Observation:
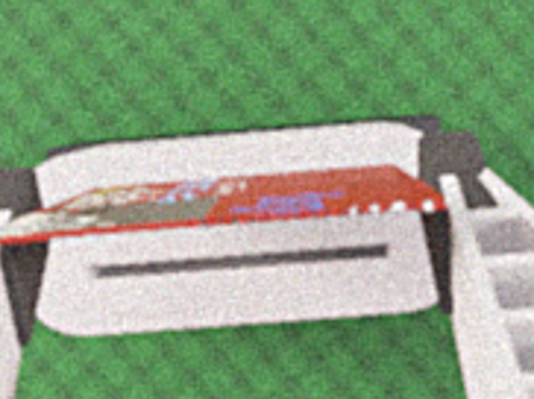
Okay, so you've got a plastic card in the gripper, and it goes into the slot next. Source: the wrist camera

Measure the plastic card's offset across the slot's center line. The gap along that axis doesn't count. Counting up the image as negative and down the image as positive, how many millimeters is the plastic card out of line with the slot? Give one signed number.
-16.4 mm
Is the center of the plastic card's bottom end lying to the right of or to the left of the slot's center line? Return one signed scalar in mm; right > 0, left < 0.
1.6
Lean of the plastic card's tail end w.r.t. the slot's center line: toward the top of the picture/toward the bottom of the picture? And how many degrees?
0 degrees
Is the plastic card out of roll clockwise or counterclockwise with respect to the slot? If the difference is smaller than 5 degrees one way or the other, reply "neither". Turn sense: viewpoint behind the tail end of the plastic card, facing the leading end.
neither
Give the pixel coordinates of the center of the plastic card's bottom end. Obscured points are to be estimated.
[243, 177]
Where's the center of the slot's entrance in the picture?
[237, 262]
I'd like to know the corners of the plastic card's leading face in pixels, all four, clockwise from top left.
[102, 186], [386, 163], [387, 168], [102, 191]
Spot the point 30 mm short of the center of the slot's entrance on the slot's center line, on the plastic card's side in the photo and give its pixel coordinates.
[227, 286]
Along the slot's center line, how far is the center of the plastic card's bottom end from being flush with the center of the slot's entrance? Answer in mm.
Unclear when looking along the axis: about 0 to 24 mm. A side view would settle it.
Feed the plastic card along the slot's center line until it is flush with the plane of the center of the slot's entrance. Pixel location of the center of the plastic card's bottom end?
[246, 174]
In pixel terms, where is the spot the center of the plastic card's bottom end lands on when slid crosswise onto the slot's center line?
[235, 268]
